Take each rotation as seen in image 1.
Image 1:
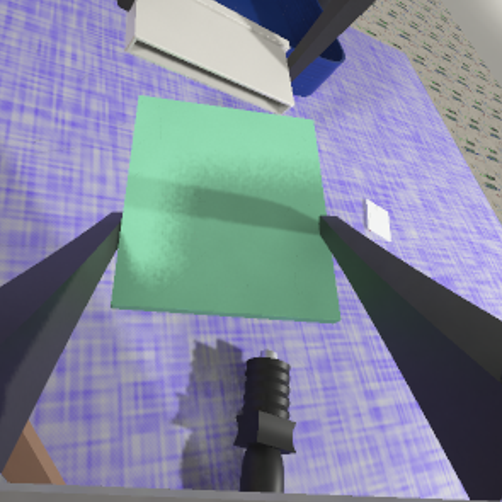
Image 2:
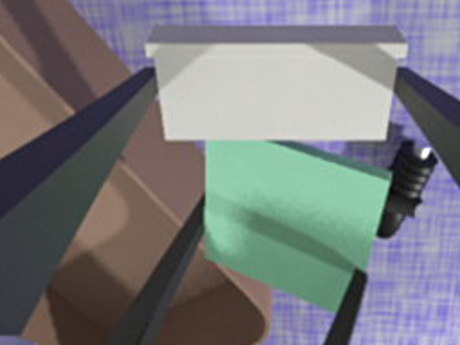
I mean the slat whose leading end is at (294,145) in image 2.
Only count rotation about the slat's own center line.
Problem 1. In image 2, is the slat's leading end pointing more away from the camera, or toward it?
Toward
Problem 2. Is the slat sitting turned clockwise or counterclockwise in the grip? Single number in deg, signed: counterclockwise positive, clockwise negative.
-11
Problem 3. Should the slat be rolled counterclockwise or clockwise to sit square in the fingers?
Counterclockwise
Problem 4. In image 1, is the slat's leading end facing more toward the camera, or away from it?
Away
